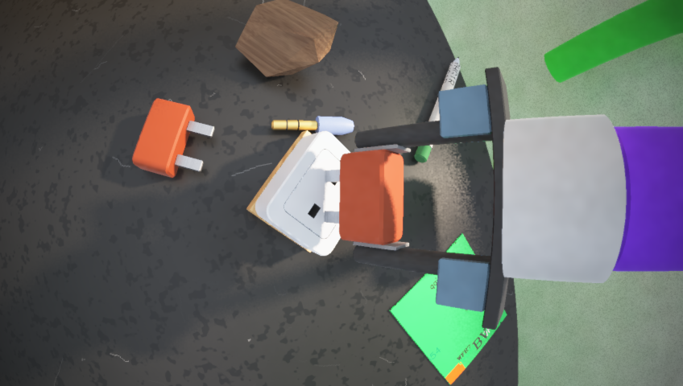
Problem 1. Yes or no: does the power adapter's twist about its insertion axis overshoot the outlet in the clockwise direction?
No

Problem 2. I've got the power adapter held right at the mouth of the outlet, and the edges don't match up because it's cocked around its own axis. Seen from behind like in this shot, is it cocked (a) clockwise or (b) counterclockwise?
b

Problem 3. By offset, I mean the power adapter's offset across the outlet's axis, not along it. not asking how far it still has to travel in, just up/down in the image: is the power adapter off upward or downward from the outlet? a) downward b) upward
a

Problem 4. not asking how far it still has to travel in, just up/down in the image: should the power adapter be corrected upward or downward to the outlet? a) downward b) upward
b

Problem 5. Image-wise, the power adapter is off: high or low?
Low

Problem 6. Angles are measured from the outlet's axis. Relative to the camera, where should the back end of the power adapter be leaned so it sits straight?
Toward the camera

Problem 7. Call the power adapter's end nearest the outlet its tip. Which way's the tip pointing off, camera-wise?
Toward the camera.

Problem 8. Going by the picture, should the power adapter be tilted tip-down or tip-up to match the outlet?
tip-up

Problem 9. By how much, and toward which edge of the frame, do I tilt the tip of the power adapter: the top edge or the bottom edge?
5° toward the top edge

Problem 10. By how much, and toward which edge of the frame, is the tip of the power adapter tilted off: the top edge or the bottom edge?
5° toward the bottom edge
